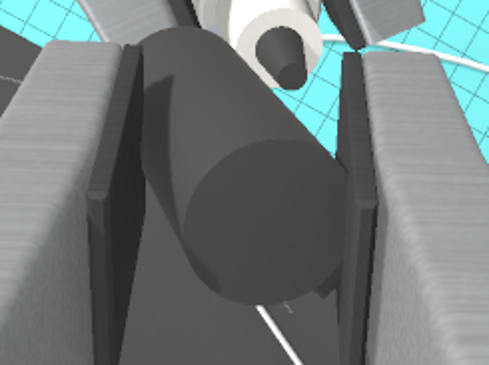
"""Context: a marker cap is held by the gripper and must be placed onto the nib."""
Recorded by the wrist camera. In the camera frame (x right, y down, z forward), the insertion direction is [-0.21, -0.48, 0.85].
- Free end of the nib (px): [292, 77]
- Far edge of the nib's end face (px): [296, 90]
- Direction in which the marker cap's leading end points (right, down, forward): [-0.29, -0.31, 0.91]
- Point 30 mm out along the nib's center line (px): [353, 210]
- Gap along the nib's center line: 2 mm
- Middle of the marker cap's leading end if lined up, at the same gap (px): [296, 85]
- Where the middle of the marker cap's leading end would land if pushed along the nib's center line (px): [177, 84]
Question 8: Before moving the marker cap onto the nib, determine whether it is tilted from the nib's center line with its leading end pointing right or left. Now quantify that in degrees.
8 degrees left
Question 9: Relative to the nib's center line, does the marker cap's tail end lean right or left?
Right
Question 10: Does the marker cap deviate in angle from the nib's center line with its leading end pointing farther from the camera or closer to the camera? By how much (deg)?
8 degrees farther
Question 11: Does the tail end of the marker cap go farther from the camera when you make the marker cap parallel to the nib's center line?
Yes
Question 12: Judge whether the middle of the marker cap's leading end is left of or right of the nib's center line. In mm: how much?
14 mm left
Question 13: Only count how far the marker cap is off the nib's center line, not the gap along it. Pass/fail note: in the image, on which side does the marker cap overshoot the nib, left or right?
Left
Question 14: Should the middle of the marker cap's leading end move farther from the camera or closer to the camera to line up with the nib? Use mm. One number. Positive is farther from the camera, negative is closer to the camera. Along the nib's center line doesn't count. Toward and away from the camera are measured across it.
5
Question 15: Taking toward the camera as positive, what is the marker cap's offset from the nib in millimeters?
5 mm
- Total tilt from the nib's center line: 11 degrees
